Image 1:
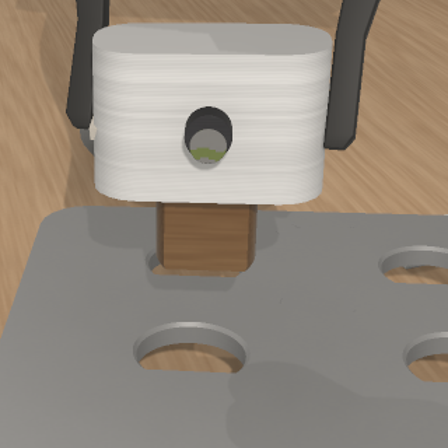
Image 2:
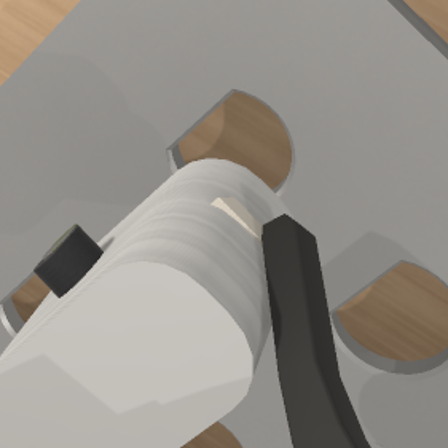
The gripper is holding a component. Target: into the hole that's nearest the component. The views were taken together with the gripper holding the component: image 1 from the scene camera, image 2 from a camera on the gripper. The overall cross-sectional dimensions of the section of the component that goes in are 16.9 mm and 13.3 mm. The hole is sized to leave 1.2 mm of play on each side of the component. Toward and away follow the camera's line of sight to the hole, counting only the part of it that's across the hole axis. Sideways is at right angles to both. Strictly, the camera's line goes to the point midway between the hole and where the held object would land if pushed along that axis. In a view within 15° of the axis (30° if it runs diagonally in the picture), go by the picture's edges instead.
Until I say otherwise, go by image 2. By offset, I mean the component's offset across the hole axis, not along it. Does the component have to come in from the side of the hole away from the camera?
Yes
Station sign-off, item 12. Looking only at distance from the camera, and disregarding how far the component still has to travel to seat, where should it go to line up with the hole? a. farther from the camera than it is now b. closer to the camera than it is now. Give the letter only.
b
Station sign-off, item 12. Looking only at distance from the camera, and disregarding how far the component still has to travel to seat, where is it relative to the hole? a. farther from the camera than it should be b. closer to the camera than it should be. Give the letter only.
a
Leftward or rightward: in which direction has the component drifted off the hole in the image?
Rightward
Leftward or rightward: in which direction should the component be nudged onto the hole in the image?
Leftward
